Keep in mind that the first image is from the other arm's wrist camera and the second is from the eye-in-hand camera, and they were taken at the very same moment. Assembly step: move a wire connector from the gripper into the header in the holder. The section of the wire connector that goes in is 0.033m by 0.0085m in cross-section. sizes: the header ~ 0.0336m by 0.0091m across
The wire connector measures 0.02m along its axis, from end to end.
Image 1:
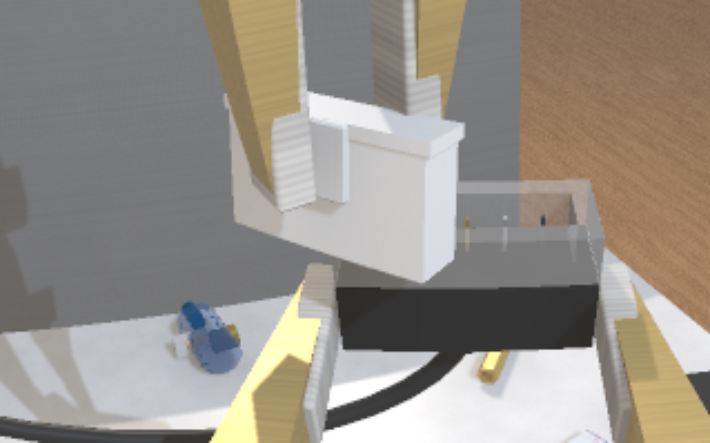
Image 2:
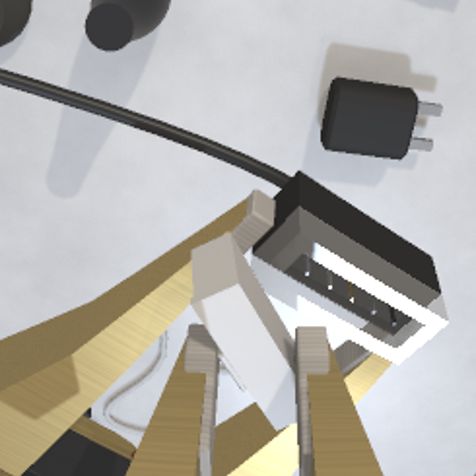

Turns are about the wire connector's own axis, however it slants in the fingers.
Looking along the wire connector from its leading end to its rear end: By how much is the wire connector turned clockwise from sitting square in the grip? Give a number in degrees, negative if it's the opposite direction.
26
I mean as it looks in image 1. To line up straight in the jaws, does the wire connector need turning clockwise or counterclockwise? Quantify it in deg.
Clockwise, 26°
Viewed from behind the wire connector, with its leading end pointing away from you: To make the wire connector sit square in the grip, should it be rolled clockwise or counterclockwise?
Clockwise
